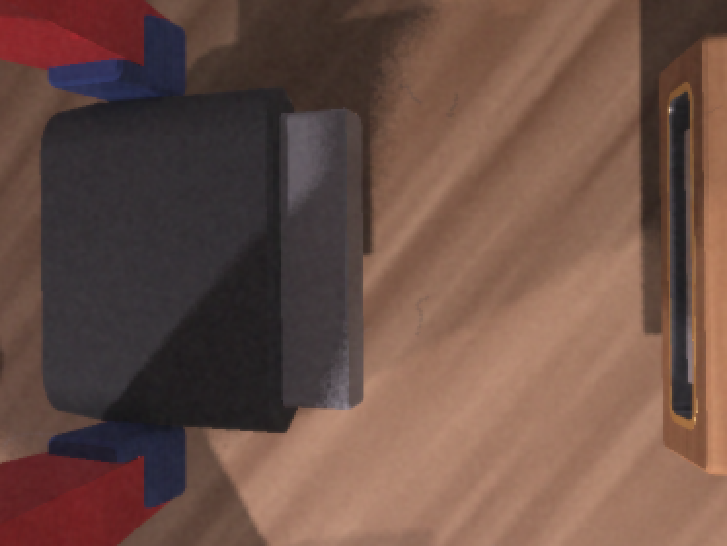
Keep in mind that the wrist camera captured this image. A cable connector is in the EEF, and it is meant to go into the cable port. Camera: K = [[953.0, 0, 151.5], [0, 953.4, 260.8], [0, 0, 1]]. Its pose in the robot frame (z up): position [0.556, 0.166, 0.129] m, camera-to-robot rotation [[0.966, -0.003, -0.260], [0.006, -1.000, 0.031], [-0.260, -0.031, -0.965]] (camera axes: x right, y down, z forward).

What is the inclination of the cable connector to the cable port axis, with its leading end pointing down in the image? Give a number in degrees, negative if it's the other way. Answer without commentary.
0
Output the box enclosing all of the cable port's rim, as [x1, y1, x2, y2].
[668, 87, 693, 422]
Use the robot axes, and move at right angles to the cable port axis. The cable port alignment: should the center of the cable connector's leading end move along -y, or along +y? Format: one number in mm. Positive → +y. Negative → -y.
0.3
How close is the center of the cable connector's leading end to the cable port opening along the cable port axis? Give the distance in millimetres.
32.8 mm
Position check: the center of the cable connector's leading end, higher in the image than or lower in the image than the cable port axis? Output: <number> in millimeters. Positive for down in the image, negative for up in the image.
0.2
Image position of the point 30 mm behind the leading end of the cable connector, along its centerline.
(114, 261)
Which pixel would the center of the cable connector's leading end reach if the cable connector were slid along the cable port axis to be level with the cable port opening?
(684, 258)
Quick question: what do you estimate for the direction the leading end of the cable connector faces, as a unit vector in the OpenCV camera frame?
[0.90, -0.01, -0.43]
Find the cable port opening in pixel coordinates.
(680, 255)
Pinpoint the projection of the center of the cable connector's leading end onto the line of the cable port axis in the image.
(355, 256)
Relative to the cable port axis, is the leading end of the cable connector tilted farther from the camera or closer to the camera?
Closer
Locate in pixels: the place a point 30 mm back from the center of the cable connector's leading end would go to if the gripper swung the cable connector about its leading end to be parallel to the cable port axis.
(97, 259)
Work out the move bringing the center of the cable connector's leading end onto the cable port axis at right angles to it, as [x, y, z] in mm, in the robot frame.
[0.0, 0.3, -1.2]
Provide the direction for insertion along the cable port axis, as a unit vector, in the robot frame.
[1.00, 0.00, 0.00]
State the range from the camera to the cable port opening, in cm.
11.2 cm
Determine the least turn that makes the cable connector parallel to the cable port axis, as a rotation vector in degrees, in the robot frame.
[0, 10, 0]
